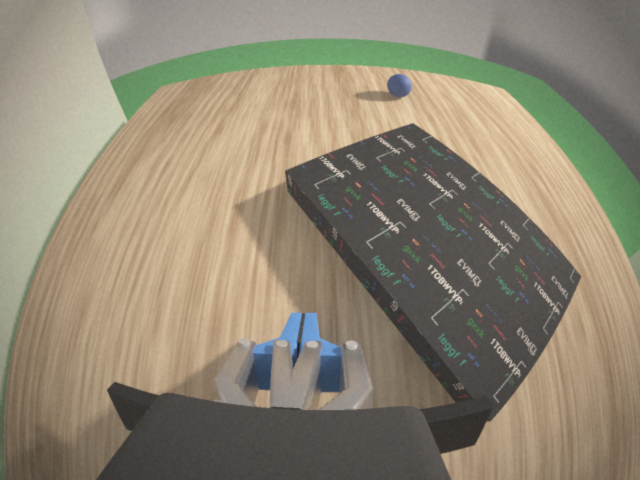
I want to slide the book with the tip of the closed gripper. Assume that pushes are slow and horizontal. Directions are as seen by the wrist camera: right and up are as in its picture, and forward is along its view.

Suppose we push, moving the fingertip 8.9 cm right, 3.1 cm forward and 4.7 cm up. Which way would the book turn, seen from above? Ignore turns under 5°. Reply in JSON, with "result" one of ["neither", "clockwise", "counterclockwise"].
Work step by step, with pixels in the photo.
The push goes from (304, 329) to (440, 239).
In the photo, it goes mostly right.
The center of mass is at (446, 232).
The push's line passes through the center of mass.
Pushing right, through the center of mass, slides it with almost no turn.
Answer: {"result": "neither"}

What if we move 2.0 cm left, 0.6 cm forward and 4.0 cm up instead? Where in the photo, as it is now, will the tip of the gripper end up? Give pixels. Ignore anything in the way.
(266, 252)
